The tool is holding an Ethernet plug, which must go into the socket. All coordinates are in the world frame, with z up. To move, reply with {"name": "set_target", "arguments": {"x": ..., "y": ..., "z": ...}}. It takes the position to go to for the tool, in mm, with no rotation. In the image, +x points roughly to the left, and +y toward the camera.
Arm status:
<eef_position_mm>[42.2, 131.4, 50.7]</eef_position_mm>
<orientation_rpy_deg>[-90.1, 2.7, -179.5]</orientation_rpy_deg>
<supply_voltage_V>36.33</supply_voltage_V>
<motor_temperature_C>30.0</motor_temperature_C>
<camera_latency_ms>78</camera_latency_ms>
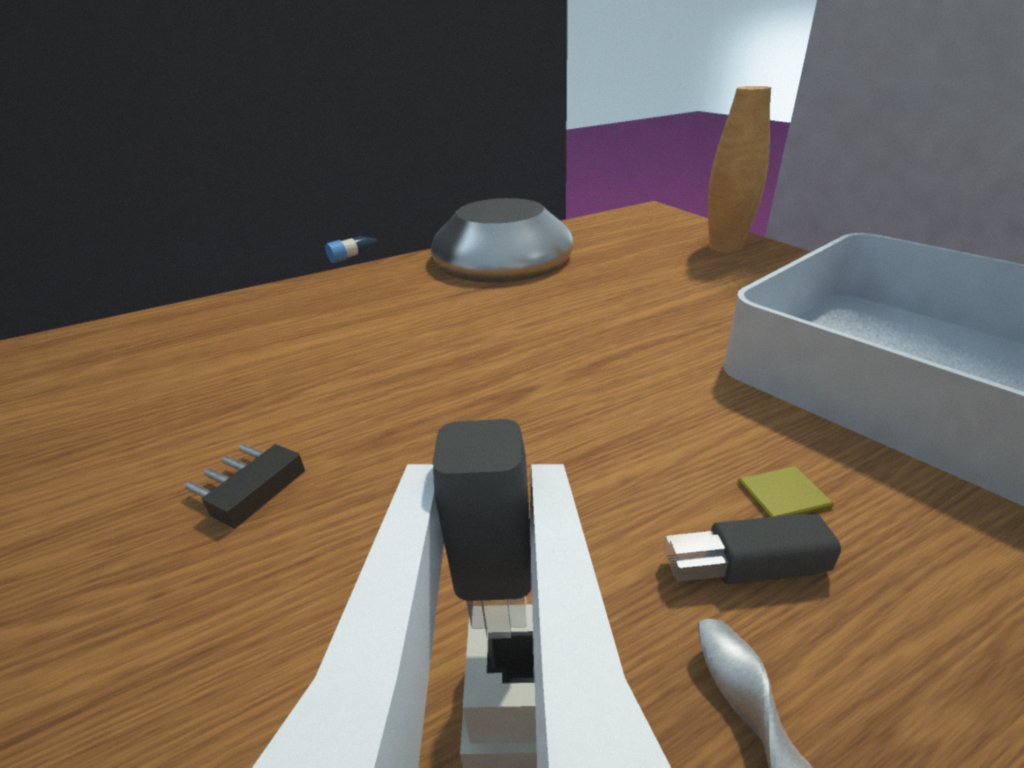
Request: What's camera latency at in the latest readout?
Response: 78 ms

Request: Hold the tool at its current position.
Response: {"name": "set_target", "arguments": {"x": 42.2, "y": 131.4, "z": 50.7}}
